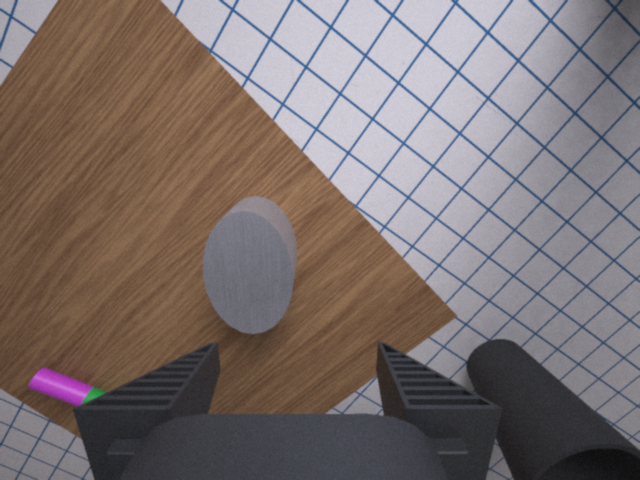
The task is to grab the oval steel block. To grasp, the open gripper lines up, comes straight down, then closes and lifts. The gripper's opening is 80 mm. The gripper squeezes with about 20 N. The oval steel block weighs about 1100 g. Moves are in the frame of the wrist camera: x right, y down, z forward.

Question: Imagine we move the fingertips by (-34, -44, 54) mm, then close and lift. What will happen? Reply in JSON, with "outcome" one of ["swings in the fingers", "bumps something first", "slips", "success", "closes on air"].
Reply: {"outcome": "success"}

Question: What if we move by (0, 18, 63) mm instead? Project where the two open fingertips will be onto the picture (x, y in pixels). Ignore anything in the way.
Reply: (246, 350) and (361, 350)

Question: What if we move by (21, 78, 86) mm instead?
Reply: (280, 419) and (385, 419)

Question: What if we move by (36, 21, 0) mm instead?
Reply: (290, 398) and (448, 398)

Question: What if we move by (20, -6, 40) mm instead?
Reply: (271, 323) and (398, 323)

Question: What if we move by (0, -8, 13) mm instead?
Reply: (226, 333) and (372, 333)

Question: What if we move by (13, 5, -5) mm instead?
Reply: (242, 369) and (405, 369)
